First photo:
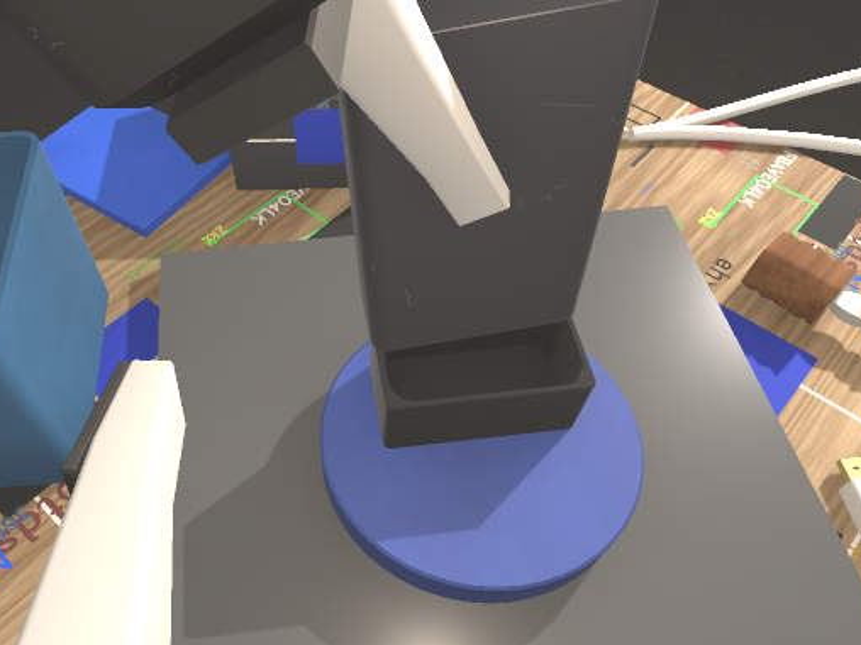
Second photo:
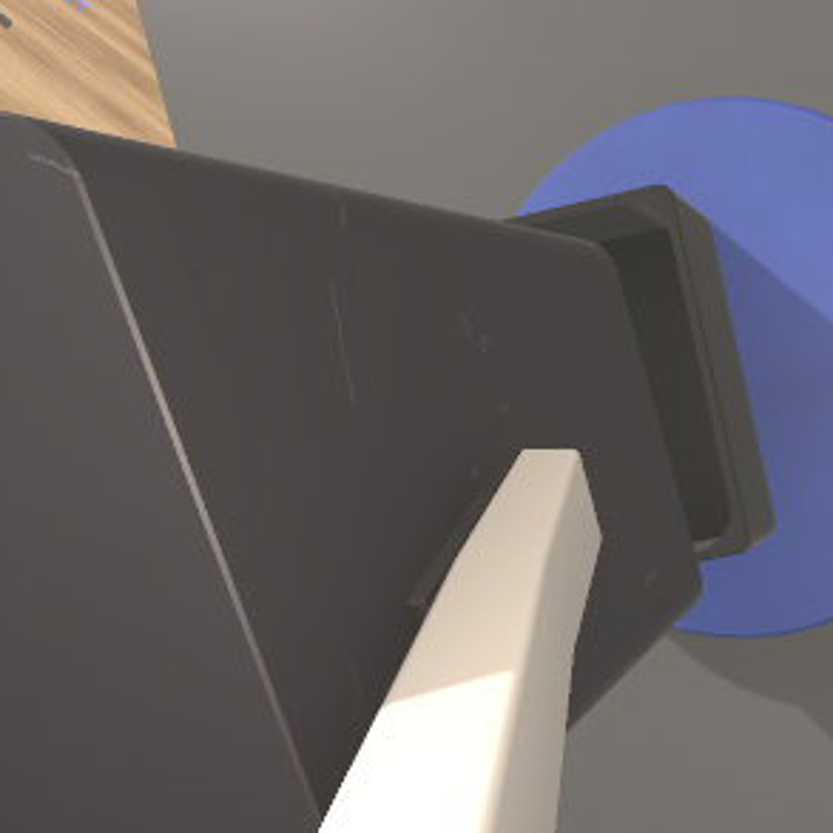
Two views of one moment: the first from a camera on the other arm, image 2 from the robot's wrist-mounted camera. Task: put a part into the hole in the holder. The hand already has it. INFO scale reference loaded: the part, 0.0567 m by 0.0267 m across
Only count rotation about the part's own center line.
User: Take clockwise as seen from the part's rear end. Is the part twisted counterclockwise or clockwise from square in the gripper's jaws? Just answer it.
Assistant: Counterclockwise
